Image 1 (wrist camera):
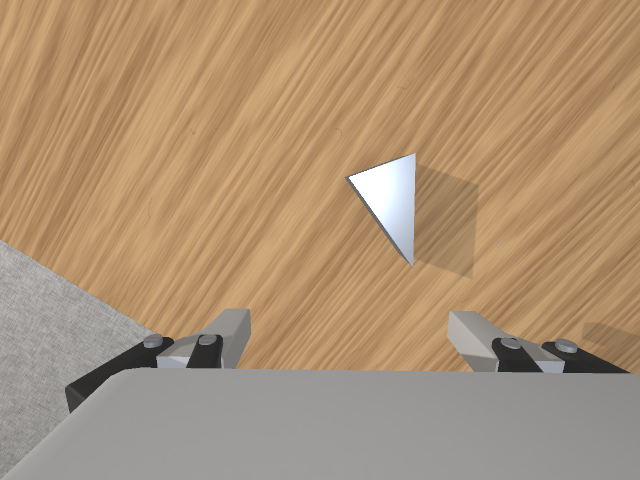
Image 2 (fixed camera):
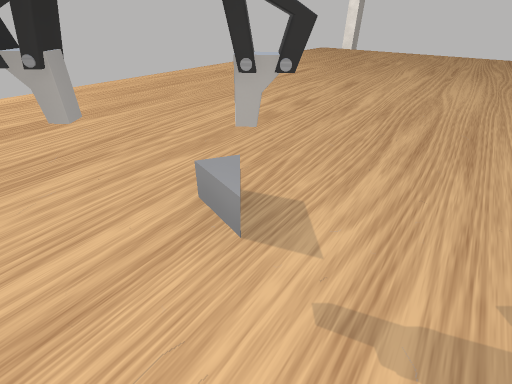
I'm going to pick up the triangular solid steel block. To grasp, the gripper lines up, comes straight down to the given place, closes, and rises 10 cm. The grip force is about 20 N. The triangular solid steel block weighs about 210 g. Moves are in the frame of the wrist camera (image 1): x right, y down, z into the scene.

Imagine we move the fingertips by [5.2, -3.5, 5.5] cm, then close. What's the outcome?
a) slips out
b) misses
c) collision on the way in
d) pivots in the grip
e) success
e
